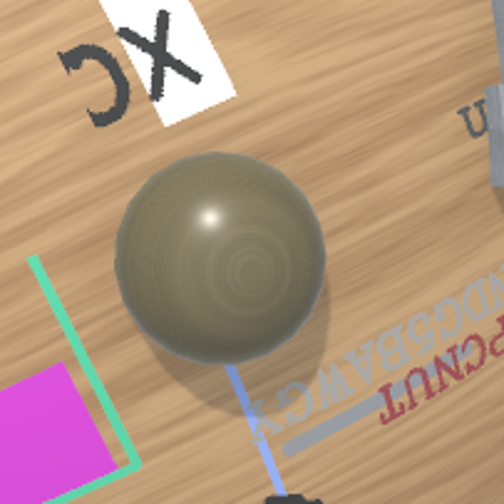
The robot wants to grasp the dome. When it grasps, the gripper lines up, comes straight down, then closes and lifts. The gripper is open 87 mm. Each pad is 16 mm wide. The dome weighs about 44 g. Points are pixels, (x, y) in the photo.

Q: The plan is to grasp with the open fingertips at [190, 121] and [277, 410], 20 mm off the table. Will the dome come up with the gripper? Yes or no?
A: No
